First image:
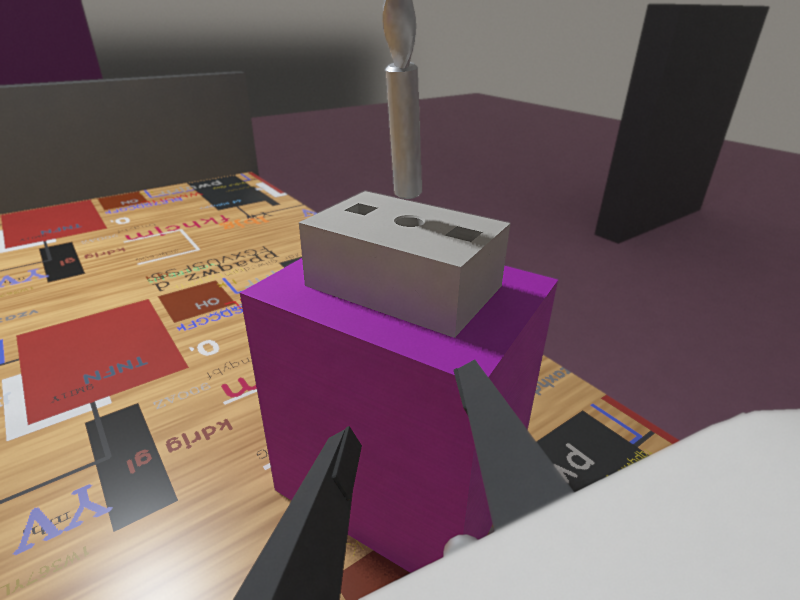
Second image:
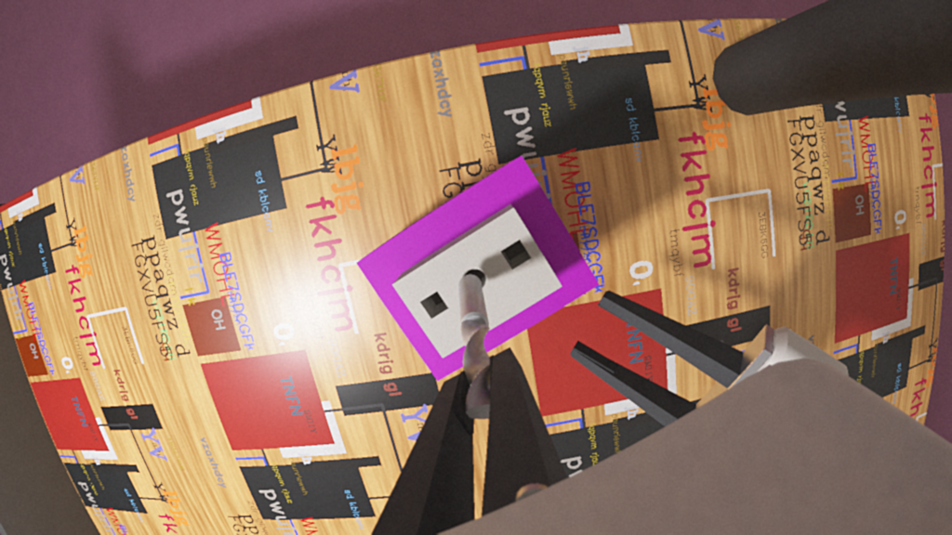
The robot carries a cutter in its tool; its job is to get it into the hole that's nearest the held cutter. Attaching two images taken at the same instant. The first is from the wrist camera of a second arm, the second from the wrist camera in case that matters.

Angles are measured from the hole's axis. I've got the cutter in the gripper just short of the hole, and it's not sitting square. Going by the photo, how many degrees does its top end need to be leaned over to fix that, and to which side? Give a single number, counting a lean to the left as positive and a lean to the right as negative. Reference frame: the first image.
-4°
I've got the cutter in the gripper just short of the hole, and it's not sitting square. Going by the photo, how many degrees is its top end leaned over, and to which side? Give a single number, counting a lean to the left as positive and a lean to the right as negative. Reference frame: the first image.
4°
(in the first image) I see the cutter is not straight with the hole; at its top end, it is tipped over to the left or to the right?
It is tipped to the left.
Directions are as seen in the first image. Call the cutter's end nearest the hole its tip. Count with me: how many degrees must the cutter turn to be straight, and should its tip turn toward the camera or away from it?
7 degrees, toward the camera.
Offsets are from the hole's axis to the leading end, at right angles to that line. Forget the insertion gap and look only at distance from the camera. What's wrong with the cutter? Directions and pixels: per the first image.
Too far from the camera.
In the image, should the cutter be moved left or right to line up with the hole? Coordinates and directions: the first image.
Right
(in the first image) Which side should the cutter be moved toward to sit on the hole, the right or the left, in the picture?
right
